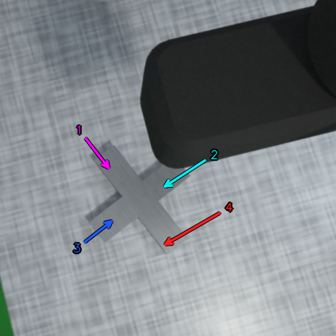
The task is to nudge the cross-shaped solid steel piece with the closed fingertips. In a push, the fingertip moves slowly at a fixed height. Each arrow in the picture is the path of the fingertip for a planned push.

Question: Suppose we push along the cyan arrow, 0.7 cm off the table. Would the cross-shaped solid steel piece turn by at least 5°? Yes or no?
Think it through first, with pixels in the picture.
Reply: The push goes from [204, 160] to [165, 186].
In the picture, it goes mostly left.
The center of mass is at [140, 199].
The push's line passes through the center of mass.
Pushing left, through the center of mass, slides it with almost no turn.
Answer: No
